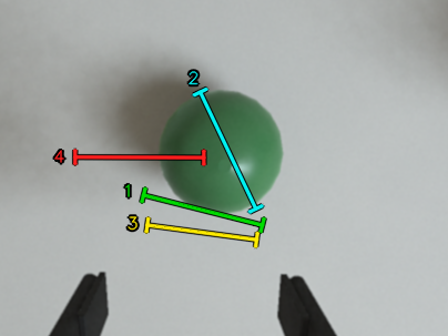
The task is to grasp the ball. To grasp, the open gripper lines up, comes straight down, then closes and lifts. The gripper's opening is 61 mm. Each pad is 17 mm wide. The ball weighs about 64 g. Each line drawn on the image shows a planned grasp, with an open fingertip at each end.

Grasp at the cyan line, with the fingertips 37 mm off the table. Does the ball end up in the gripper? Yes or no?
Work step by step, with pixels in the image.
Open fingertips: (200, 92) and (255, 208)
Way in: clear.
The fingers overlap it by 22 mm from their tips.
Width at the pads: 56 mm
Once gripped, the pads press on it about 10° from head-on.
Weight: about 64 g
Center of mass: (219, 153), 4 mm horizontally from the middle of where it's gripped
The pads can hold that.
Answer: Yes
